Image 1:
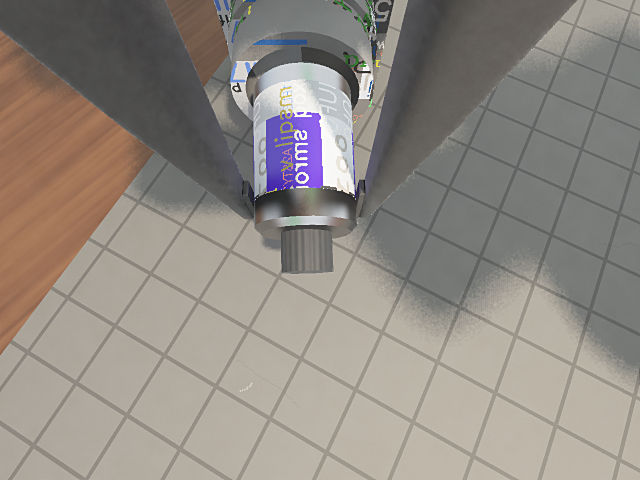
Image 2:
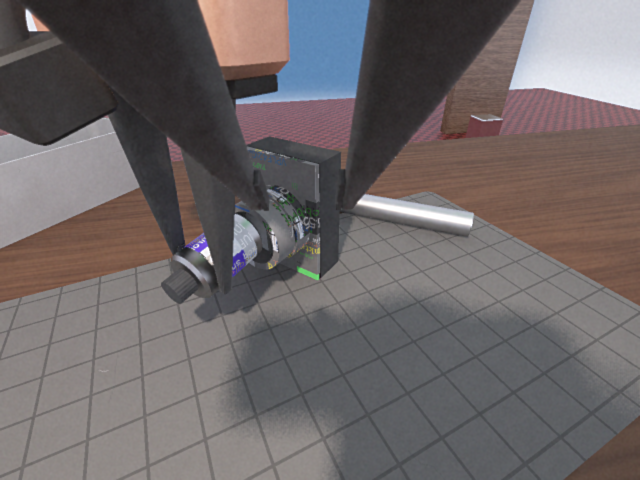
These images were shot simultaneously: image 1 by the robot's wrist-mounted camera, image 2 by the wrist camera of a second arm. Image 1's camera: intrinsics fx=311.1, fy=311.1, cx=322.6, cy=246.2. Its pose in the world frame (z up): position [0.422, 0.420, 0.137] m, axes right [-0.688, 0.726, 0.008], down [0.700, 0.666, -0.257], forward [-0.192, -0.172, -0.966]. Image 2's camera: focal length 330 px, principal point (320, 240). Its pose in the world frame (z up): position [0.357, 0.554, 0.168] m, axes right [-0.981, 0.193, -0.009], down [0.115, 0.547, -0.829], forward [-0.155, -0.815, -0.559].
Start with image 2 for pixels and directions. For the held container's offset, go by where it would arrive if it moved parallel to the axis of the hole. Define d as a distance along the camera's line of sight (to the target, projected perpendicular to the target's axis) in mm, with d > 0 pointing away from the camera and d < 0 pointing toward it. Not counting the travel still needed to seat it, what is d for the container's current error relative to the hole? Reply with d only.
-4.3
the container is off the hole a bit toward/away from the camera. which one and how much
toward, 4.3 mm
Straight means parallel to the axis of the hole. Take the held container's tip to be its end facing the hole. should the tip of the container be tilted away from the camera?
yes
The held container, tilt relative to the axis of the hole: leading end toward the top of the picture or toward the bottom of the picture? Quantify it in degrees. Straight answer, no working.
up, 6°
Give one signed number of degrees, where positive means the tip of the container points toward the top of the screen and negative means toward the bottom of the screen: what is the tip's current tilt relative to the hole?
6
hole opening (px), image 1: (303, 96)
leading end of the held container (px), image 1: (302, 91)
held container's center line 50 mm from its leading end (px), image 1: (306, 238)
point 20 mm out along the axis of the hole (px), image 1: (303, 145)
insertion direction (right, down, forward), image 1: [-0.01, -0.97, 0.26]
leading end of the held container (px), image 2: (245, 232)
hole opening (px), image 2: (251, 238)
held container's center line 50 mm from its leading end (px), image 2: (186, 281)
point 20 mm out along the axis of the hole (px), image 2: (229, 252)
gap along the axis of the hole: 4.0 mm
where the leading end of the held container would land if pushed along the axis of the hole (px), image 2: (249, 230)
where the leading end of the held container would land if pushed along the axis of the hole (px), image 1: (302, 81)
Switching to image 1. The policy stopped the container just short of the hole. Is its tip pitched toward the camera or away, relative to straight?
Its tip is pitched toward the camera.
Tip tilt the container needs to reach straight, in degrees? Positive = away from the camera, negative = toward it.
+7°
